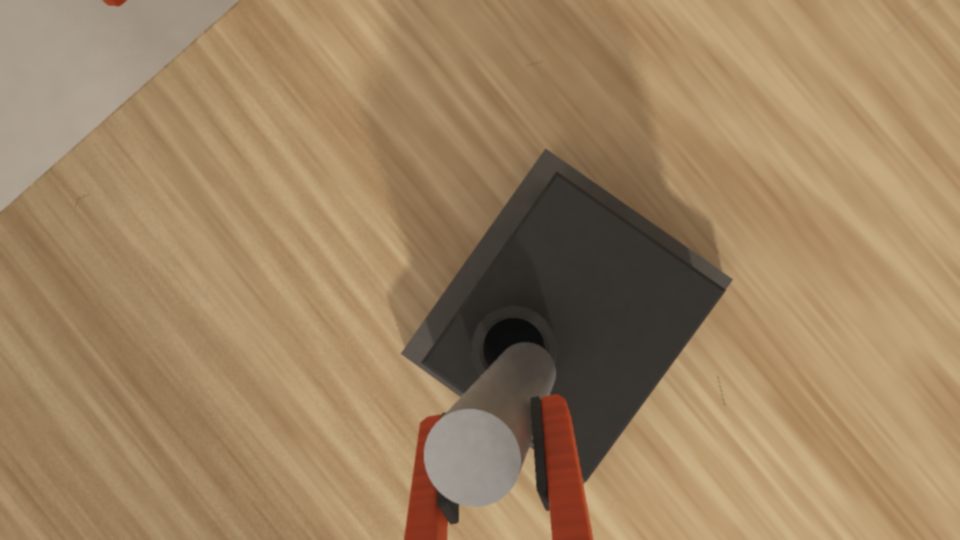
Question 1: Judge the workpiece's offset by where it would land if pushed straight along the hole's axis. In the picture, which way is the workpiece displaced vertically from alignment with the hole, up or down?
Down
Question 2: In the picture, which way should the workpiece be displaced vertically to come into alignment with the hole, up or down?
Up
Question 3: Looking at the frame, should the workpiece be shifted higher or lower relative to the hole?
Higher
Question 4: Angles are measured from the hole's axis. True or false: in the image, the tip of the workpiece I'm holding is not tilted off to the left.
True
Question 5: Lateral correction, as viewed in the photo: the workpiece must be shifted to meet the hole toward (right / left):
Left
